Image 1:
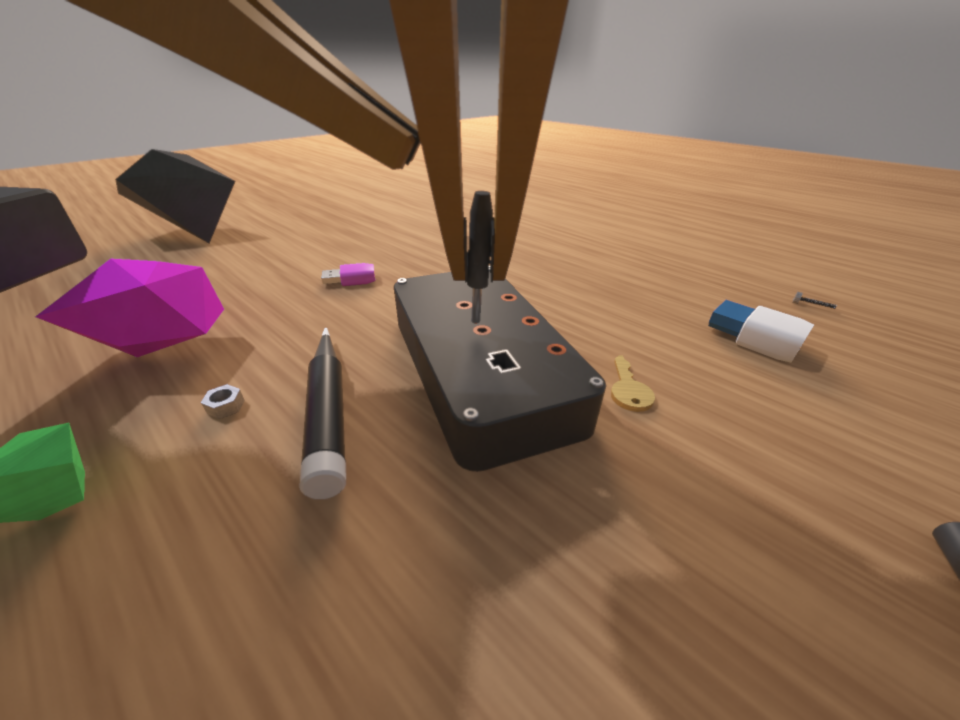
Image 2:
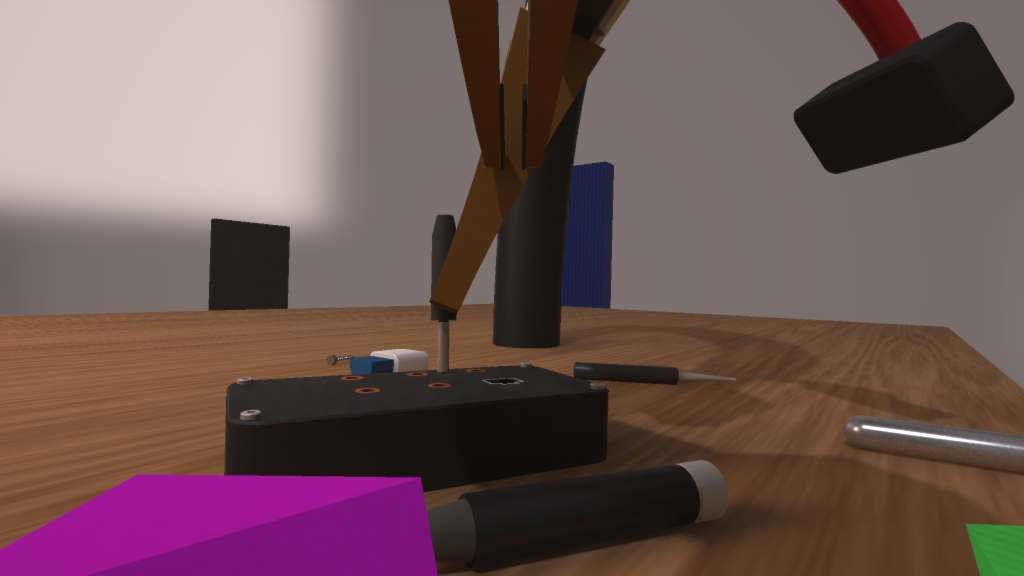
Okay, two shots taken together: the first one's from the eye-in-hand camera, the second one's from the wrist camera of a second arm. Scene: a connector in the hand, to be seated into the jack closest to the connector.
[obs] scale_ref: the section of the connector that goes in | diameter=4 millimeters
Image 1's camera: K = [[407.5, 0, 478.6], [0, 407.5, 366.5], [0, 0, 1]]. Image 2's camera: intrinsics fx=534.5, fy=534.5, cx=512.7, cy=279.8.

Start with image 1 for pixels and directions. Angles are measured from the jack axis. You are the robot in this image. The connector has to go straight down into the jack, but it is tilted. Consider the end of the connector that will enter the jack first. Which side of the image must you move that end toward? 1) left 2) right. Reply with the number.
2

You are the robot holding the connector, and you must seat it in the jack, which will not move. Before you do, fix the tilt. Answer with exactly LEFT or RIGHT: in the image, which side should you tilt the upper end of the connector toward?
LEFT

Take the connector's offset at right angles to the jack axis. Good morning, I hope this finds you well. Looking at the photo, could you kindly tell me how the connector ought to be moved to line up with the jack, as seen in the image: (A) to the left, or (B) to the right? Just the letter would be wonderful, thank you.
B

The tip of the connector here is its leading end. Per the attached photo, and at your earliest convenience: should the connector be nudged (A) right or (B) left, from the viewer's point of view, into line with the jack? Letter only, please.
A

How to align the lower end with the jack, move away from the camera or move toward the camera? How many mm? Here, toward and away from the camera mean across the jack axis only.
away, 1 mm

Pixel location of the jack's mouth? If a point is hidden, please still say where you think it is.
x=482, y=330

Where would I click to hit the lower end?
x=475, y=322

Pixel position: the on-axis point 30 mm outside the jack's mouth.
x=483, y=266

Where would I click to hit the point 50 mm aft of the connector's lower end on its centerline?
x=481, y=203

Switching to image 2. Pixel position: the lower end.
x=442, y=373

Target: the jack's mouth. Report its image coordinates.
x=439, y=385

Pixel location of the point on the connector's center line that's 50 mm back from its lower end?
x=445, y=227

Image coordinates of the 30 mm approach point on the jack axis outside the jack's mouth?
x=441, y=298

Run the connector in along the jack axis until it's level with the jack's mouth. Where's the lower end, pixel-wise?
x=442, y=387

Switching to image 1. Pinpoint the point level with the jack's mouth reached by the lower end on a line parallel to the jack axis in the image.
x=475, y=331
